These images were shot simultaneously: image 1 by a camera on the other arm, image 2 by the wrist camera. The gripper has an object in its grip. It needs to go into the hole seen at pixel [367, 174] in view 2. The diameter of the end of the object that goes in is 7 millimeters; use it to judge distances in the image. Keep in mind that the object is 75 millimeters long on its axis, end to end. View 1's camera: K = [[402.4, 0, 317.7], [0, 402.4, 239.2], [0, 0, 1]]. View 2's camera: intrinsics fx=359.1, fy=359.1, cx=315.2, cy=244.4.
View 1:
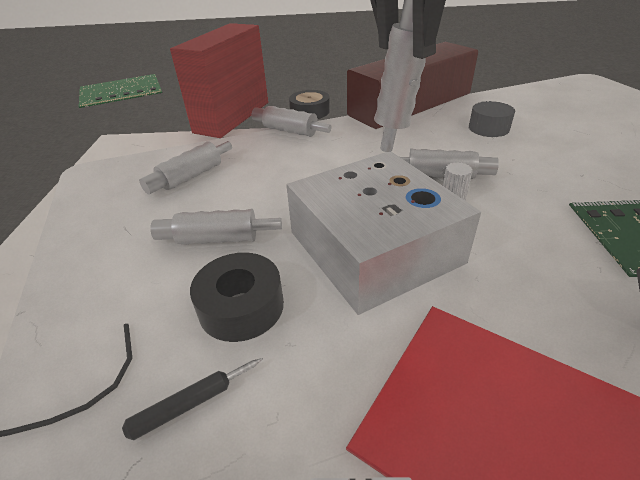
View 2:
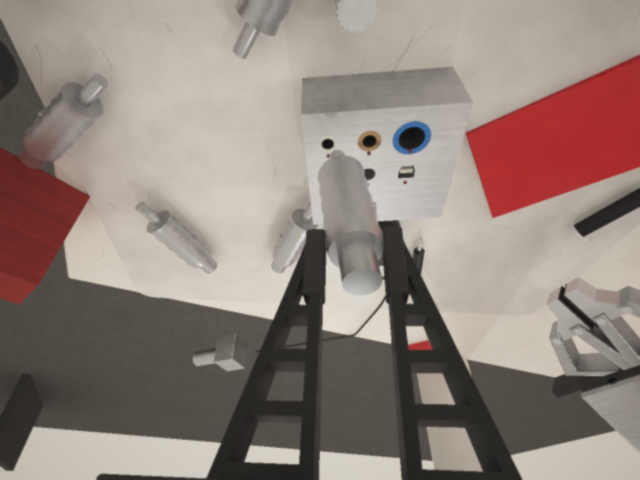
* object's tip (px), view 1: (386, 149)
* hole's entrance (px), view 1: (369, 191)
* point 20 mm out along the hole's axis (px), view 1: (371, 157)
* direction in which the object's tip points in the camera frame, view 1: [-0.09, 0.76, 0.64]
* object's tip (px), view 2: (337, 156)
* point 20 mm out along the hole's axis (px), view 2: (372, 201)
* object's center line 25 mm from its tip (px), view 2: (343, 187)
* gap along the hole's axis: 11.7 mm
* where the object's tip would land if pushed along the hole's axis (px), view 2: (336, 141)
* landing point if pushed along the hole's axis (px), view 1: (384, 167)
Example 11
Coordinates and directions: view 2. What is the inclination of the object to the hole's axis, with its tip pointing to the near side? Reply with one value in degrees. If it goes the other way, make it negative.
-6
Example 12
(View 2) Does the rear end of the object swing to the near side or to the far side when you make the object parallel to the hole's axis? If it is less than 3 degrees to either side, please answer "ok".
far side
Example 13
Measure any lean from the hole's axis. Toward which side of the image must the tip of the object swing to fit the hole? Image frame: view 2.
Right
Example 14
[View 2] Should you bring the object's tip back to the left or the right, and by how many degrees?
The right, 4°
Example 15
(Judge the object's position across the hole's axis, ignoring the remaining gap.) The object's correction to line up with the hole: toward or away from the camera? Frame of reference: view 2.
Away
